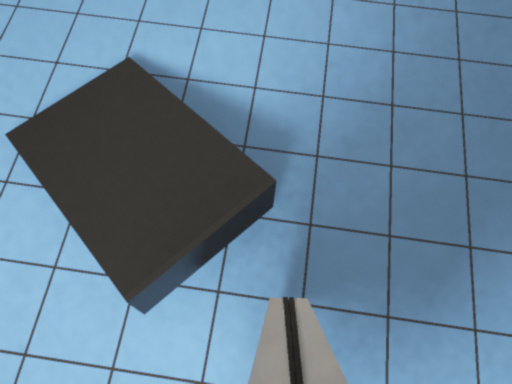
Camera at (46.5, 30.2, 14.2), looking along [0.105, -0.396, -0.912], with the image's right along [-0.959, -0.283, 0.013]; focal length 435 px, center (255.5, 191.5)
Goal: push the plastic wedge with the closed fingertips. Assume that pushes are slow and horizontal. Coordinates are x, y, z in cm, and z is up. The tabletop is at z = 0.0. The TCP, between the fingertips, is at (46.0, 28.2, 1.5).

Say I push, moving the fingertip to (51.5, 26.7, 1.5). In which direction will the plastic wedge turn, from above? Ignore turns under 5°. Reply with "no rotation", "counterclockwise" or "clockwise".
clockwise

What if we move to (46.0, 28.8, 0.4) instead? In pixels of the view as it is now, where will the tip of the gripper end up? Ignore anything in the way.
(279, 344)
